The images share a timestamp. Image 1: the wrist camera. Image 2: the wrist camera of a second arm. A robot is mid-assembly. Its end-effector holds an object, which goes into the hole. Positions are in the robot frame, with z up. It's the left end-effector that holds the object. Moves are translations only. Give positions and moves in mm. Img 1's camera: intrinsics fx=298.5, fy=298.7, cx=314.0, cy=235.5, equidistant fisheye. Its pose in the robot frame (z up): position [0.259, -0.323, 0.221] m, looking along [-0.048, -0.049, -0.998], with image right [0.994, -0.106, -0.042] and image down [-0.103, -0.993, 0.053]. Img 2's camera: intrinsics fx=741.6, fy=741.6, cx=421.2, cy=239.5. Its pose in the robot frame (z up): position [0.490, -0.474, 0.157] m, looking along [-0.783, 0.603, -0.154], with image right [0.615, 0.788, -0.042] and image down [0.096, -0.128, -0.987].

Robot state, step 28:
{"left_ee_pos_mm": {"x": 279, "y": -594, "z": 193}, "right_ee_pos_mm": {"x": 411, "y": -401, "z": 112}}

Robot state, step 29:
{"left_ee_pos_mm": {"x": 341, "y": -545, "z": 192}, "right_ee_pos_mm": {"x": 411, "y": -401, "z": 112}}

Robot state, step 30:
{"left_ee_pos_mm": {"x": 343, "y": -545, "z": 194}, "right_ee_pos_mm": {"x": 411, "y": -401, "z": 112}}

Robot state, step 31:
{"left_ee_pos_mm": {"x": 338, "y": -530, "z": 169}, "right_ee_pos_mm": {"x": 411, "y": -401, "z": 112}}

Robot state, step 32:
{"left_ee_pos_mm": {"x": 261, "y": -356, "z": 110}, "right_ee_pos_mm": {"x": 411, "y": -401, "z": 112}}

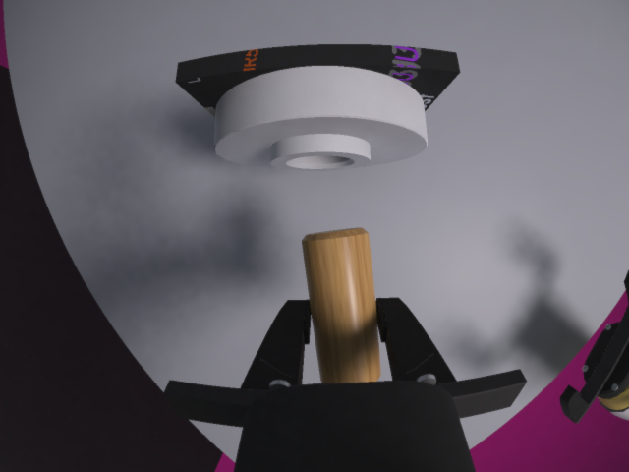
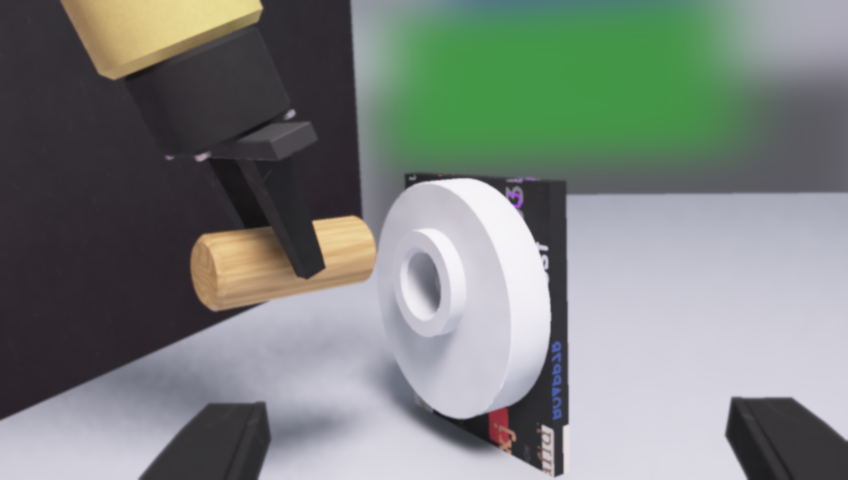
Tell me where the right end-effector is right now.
{"x": 411, "y": -401, "z": 112}

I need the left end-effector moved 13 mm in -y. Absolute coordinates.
{"x": 261, "y": -369, "z": 110}

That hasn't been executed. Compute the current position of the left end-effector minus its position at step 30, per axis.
{"x": -82, "y": 189, "z": -84}
